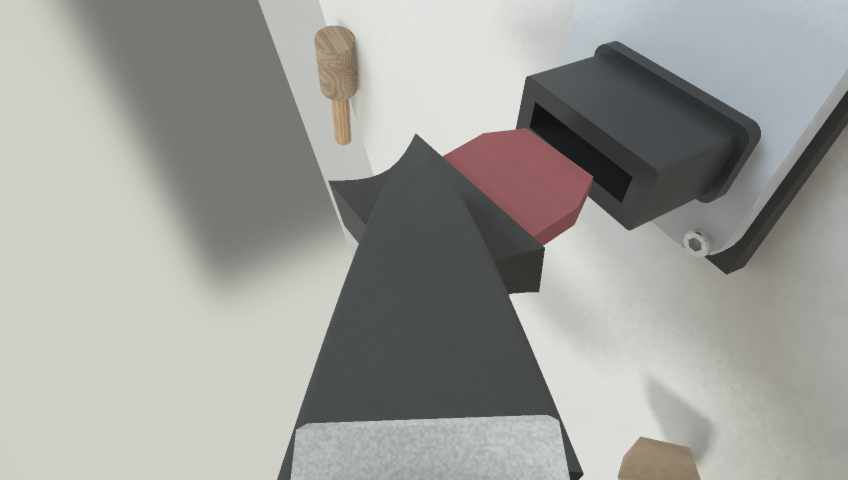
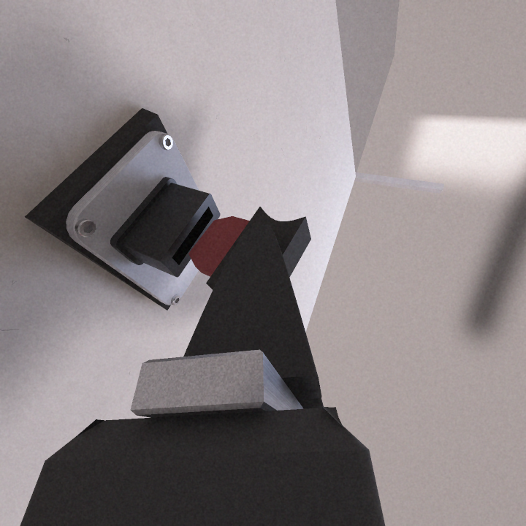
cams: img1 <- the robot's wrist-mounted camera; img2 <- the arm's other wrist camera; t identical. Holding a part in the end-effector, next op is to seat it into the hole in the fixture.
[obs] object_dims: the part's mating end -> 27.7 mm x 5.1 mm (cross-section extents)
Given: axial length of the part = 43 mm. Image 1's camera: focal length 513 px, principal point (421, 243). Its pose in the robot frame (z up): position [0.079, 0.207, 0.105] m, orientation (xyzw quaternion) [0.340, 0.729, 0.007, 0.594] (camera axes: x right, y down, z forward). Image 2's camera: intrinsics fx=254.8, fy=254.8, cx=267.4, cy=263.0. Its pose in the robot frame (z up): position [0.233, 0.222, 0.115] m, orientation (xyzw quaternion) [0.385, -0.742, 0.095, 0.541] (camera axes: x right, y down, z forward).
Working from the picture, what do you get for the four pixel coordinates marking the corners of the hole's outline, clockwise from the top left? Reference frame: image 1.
(535, 101), (632, 177), (621, 203), (529, 127)
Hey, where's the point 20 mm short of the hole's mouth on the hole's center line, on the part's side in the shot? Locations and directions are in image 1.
(499, 179)
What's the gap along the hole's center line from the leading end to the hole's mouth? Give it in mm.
5.3 mm
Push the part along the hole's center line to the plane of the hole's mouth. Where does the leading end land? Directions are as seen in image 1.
(576, 150)
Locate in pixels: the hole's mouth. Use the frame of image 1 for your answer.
(576, 149)
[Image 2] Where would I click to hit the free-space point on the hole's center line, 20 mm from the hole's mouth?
(231, 248)
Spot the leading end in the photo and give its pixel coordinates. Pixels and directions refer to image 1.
(557, 157)
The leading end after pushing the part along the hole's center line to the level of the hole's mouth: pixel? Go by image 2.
(194, 235)
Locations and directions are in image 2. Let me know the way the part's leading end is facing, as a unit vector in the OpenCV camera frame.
[-0.82, -0.29, 0.48]
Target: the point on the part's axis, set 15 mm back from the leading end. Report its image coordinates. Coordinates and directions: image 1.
(501, 192)
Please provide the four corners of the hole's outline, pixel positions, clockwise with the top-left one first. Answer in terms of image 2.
(208, 206), (213, 215), (179, 265), (171, 257)
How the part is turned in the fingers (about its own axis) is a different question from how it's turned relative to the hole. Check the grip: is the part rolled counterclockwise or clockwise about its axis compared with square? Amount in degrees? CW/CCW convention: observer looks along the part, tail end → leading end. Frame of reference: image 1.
4 degrees counterclockwise
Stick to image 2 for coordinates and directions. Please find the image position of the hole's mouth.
(194, 235)
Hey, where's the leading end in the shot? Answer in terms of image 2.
(203, 238)
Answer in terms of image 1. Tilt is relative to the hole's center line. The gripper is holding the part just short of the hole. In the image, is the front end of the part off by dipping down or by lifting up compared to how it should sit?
up
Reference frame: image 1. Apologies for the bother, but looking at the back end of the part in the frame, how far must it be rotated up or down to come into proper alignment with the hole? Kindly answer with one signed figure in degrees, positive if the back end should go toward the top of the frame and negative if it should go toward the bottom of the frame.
+9°
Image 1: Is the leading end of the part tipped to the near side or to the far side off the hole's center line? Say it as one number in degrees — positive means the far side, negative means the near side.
-4
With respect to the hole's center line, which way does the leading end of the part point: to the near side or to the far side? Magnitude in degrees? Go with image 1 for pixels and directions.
4 degrees to the near side
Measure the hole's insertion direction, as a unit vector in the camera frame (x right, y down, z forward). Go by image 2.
[-0.89, -0.32, 0.32]
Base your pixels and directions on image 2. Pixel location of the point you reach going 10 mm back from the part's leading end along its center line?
(220, 244)
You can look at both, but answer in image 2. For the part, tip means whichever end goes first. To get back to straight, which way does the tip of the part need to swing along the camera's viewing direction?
Toward the camera
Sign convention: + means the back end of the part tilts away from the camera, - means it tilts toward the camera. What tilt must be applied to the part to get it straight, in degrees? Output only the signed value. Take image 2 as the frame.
+10
